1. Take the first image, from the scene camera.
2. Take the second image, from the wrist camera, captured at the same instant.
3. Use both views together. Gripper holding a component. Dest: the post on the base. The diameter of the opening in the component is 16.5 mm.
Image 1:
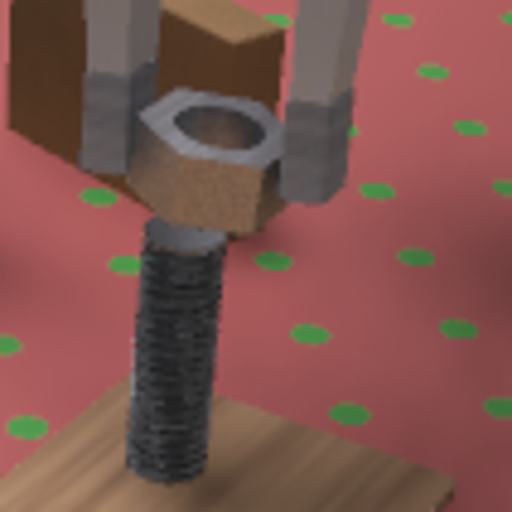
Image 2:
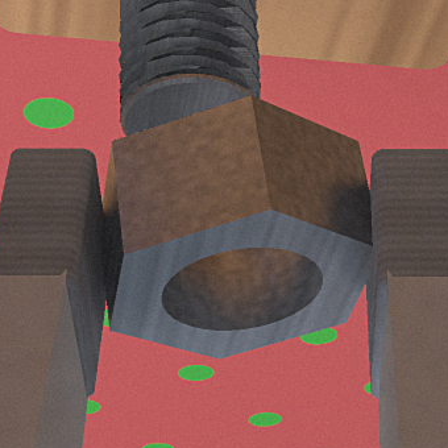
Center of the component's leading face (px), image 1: [206, 195]
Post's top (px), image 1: [185, 229]
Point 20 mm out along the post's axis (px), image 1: [193, 127]
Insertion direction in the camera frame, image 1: [-0.09, 0.79, 0.60]
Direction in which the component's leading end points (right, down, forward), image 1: [-0.18, 0.77, 0.61]
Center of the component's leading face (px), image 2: [225, 180]
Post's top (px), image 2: [191, 124]
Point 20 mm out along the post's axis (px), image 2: [195, 283]
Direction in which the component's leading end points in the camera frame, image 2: [-0.14, -0.86, 0.49]
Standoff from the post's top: 7.5 mm
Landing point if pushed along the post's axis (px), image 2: [223, 123]
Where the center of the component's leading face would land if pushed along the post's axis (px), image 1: [203, 233]
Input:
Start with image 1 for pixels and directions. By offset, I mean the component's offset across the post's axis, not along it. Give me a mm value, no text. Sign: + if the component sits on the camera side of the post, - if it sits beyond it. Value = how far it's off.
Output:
0.9
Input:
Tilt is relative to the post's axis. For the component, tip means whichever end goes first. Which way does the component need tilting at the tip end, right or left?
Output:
Right
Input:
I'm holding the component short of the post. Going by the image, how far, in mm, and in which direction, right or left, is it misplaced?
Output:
3.4 mm, right
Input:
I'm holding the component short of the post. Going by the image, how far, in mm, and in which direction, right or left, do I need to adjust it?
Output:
3.4 mm, left
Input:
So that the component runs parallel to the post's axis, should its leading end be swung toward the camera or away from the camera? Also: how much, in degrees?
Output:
1° toward
